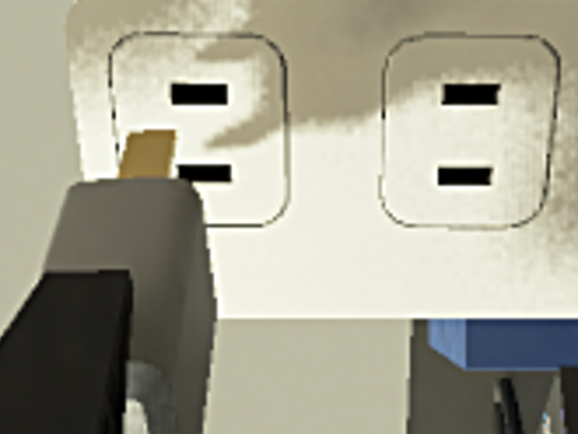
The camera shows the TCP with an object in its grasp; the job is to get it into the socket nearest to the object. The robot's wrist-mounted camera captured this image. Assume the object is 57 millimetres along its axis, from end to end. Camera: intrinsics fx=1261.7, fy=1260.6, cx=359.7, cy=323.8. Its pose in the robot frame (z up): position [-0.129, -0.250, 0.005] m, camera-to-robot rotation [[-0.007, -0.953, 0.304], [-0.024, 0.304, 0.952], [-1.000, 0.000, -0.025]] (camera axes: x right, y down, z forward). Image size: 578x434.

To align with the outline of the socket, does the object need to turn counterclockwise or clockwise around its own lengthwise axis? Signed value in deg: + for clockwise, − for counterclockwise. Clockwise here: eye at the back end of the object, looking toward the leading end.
3

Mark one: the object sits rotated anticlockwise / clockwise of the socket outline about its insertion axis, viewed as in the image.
anticlockwise

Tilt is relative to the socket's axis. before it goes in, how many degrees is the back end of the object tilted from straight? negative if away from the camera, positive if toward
-2°

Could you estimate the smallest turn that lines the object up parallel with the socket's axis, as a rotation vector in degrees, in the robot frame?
[0, 0, 2]

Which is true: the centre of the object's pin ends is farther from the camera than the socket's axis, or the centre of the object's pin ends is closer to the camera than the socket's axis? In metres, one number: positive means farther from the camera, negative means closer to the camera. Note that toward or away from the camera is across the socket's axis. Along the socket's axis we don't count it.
0.0013

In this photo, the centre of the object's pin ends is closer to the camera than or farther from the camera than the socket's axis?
farther

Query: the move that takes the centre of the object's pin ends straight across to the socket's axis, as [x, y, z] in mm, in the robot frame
[0.1, -0.1, -4.6]

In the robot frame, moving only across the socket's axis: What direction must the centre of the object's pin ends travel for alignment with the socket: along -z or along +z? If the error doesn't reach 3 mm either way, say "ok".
-z

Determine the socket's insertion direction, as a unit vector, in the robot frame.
[0.80, 0.60, 0.00]

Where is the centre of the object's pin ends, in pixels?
(160, 175)

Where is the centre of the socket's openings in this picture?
(201, 134)

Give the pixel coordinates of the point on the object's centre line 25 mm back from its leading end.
(137, 281)

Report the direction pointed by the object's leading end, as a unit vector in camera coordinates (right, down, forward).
[-0.02, -0.60, 0.80]

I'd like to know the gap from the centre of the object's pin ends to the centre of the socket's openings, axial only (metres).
0.0117 m

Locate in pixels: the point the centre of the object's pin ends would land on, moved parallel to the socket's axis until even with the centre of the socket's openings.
(169, 135)

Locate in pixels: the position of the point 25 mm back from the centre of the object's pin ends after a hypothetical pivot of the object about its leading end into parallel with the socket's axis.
(137, 276)

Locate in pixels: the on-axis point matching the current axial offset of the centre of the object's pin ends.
(194, 174)
